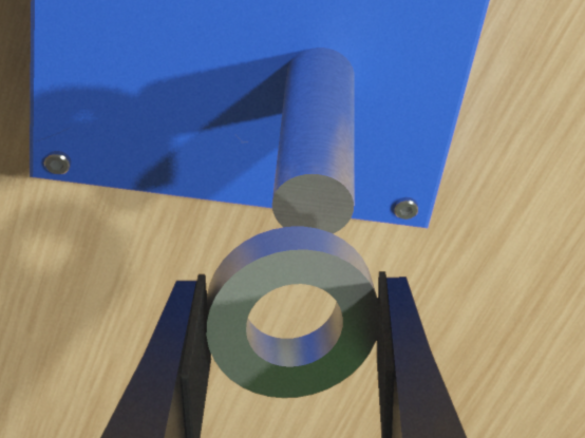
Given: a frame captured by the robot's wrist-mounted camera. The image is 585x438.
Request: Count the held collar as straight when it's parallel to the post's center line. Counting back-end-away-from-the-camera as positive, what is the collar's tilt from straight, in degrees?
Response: -12 degrees
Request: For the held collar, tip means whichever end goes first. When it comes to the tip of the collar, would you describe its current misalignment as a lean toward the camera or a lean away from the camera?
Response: Away
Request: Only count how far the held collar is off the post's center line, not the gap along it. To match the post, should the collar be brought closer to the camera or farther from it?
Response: Closer
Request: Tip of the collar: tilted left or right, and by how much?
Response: Left by 8°
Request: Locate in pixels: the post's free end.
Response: [313, 206]
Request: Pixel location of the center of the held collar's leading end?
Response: [290, 299]
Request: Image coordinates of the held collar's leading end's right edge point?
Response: [372, 297]
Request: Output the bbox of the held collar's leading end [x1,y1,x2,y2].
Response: [206, 225, 372, 368]
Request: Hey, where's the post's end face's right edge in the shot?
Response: [353, 208]
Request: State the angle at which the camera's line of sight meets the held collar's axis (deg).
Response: 34
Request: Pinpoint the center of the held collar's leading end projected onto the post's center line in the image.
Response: [309, 275]
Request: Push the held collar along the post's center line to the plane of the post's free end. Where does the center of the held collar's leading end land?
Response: [296, 229]
